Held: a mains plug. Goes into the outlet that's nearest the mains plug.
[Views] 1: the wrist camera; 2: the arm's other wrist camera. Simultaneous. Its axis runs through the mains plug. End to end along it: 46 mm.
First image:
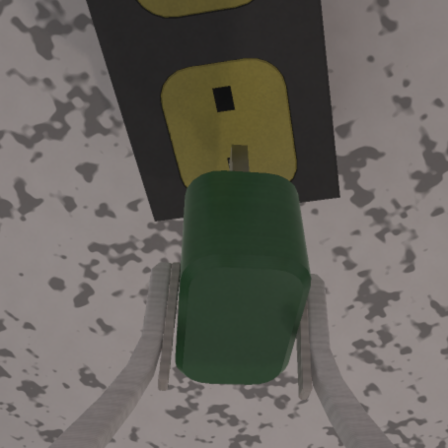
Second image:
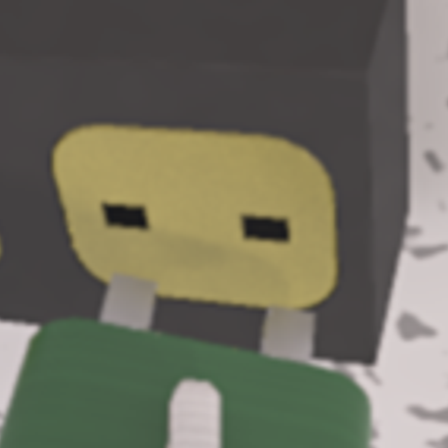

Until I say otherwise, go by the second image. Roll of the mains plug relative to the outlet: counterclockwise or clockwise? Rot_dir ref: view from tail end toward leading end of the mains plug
clockwise
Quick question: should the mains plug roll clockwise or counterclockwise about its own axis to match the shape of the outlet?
counterclockwise
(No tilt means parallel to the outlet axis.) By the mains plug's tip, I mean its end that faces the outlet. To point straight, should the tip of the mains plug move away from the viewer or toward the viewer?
toward
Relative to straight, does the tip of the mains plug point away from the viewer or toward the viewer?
away
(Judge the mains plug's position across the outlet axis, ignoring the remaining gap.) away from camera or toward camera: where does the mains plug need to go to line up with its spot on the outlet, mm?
away from camera, 2.7 mm
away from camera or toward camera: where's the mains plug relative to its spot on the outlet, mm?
toward camera, 2.7 mm
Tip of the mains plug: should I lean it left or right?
Right.
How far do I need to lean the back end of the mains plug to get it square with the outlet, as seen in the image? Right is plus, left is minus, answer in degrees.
-7.2°
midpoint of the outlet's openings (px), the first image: (230, 134)
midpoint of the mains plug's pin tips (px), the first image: (233, 186)
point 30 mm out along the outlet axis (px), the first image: (227, 194)
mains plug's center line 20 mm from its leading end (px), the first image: (235, 241)
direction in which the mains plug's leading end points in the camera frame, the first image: [-0.03, -0.66, 0.75]
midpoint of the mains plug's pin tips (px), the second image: (212, 300)
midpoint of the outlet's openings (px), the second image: (194, 222)
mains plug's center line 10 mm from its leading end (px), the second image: (203, 352)
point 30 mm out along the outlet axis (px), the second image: (133, 370)
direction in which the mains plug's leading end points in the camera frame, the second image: [0.14, -0.69, 0.71]
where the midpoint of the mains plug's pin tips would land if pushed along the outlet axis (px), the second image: (239, 226)
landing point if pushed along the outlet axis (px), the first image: (235, 155)
